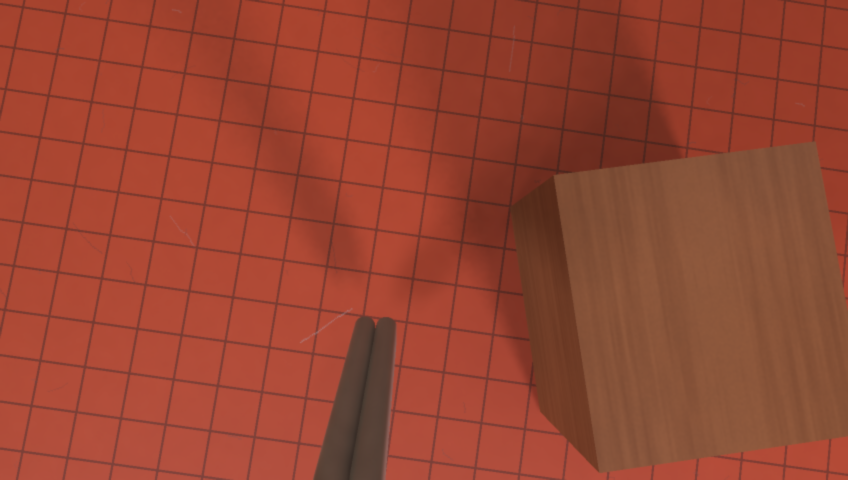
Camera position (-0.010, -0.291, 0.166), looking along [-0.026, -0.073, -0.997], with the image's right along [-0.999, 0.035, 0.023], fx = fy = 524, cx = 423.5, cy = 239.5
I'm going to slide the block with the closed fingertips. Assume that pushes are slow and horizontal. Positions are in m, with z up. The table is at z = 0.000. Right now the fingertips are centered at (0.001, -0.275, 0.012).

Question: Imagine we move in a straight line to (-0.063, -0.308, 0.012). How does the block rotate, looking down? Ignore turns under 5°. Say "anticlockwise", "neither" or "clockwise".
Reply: clockwise
